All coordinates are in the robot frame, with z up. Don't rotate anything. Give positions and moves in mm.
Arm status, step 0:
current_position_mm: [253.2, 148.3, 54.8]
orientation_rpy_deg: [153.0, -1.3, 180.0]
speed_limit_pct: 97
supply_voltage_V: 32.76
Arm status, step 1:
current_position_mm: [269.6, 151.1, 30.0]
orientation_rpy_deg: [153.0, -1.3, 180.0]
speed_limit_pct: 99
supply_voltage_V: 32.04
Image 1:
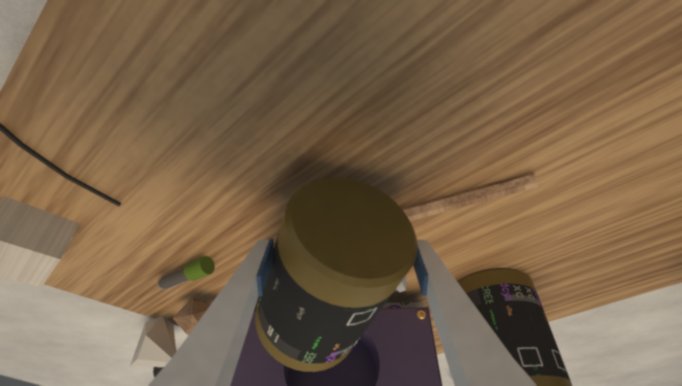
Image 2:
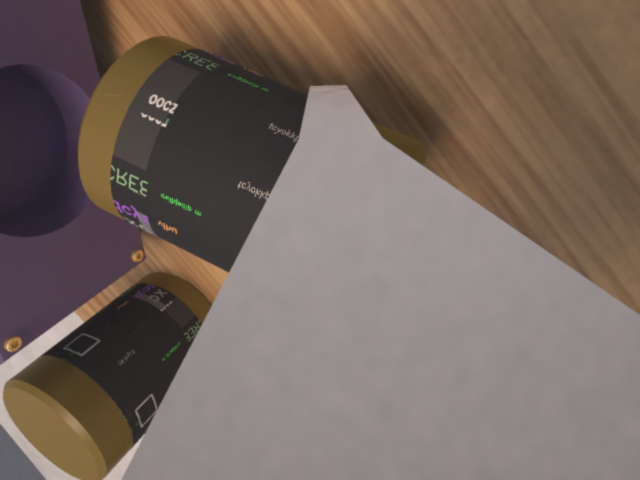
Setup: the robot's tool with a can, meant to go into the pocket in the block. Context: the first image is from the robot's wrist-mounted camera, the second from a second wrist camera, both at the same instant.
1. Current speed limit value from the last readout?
99%

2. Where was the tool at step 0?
[253.2, 148.3, 54.8]

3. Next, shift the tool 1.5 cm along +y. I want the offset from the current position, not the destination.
[0.0, 15.0, 0.0]
